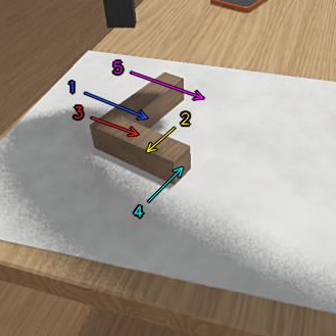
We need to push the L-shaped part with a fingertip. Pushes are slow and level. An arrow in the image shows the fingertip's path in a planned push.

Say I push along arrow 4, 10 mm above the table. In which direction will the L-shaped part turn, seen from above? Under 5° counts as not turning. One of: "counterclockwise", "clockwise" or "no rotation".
counterclockwise
